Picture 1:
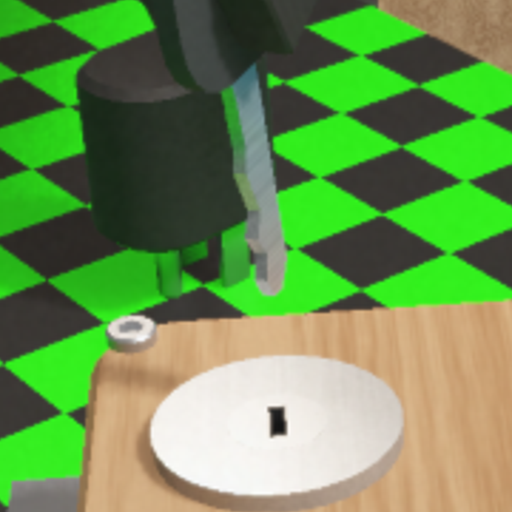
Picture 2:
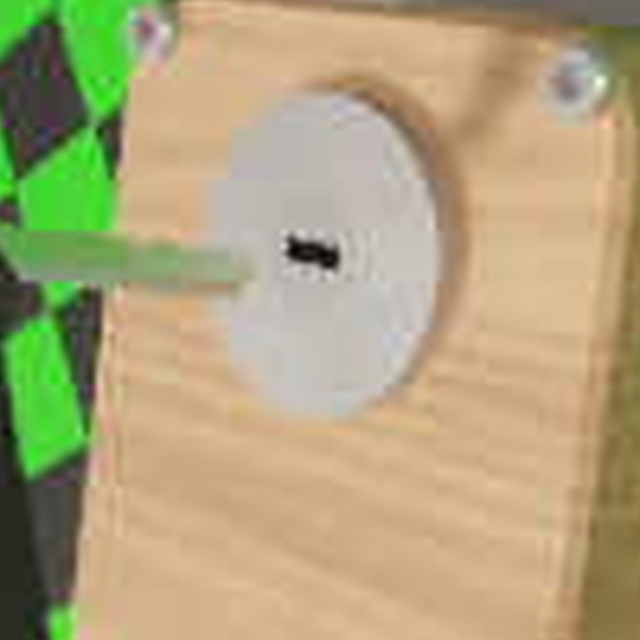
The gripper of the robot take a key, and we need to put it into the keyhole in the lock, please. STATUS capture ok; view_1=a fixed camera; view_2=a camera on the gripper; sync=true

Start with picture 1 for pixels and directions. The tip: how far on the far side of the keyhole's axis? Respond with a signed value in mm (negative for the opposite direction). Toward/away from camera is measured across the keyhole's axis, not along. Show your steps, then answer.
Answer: Picture 1: tip at (272, 291), keyhole at (277, 421)
Picture 2: tip at (247, 271), keyhole at (312, 253)
Let g be the gap along the axis, d the offset away from picture 1's camera, and s the offset to the right in picture 1
s ≈ 0.7 mm
In picture 1 it looks 16.4 mm out along the axis: 0.84 g + 0.55 d = 16.4
In picture 2 it looks 5.9 mm out along the axis: 0.7 g - 0.7 d + 0.09 s = 5.9
Solving: g = 15.1 mm, d = 6.8 mm
Answer: 6.8
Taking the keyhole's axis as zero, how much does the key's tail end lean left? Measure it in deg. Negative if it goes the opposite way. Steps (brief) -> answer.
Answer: Tip at (272, 291)
30 mm back along its center line: (235, 75)
If it were straight, that would be at (254, 73)
The difference has a component of 18.6 px left
At about 8.47 px/mm, that's 18.6 / 8.47 = 2.2 mm
Its tail end leans asin(2.2 / 30) = 4° that way, so its tip points right
Answer: 4
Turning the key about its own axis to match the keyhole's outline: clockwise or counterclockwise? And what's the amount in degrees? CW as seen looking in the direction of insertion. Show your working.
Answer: Across its tip, its midline runs from (265, 290) to (278, 292)
Matched to the keyhole, that would run from (265, 292) to (279, 290)
So it's rolled about 27° clockwise
Answer: Counterclockwise, 27°
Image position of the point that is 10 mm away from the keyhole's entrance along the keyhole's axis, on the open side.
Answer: (271, 355)
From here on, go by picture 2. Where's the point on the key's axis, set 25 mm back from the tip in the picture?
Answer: (33, 250)
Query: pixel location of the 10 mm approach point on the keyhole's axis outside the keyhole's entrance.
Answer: (237, 253)
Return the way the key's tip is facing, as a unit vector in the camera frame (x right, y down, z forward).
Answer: [0.82, 0.09, 0.56]
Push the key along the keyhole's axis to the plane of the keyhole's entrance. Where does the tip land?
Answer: (363, 270)
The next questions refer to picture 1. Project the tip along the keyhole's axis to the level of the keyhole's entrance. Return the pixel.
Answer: (280, 392)
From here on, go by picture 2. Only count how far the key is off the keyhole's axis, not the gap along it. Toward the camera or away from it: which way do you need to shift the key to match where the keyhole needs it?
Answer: Away
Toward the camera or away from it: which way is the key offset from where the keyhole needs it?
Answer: Toward
